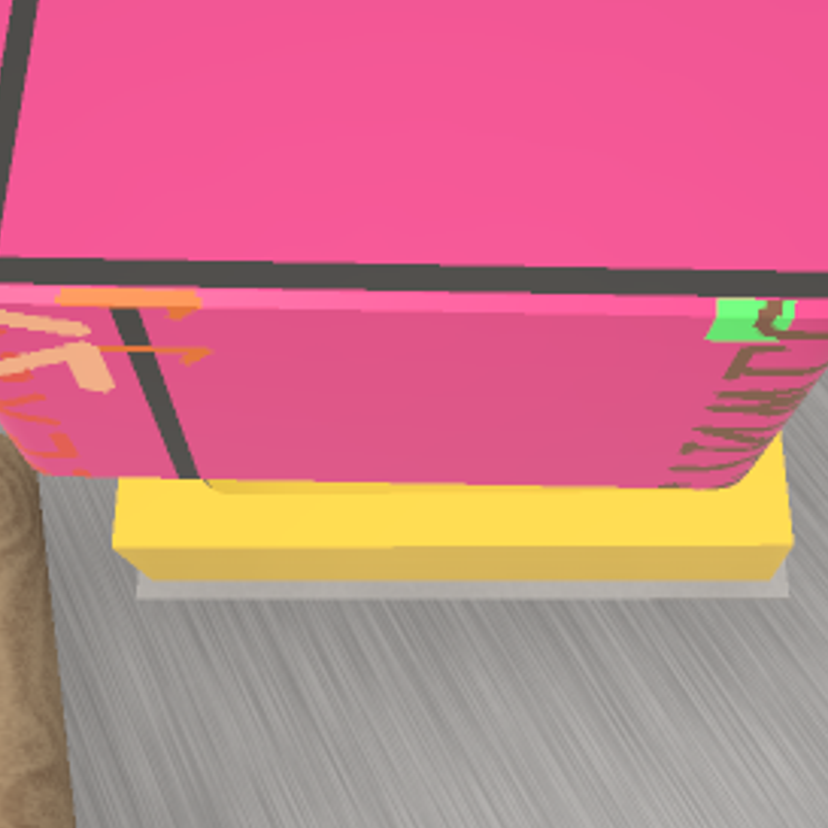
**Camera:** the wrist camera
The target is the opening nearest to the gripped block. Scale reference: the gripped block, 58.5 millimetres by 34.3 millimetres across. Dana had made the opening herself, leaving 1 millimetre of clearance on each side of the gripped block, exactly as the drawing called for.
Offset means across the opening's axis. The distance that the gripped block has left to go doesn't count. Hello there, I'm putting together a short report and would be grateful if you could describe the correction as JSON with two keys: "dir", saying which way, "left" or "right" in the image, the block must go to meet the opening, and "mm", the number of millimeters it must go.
{"dir": "right", "mm": 5.7}
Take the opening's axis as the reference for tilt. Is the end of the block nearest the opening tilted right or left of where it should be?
left
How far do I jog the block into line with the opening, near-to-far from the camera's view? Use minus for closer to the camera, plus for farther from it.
+11.4 mm
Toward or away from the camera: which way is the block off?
Toward the camera
